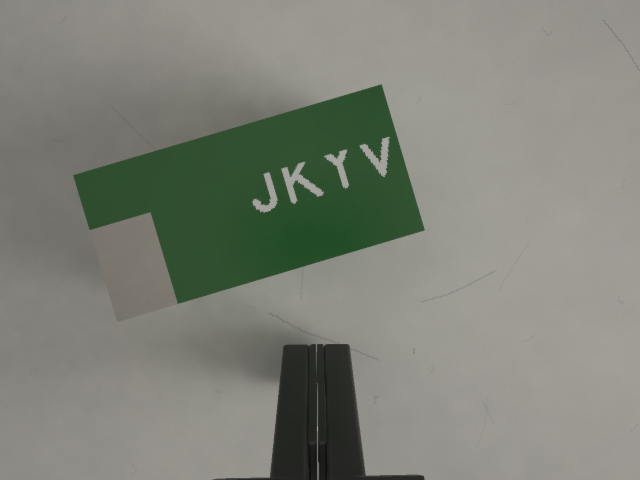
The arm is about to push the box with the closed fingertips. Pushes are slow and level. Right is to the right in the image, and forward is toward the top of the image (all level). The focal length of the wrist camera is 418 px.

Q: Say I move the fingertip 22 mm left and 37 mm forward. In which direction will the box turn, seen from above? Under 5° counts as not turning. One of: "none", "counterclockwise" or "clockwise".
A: clockwise
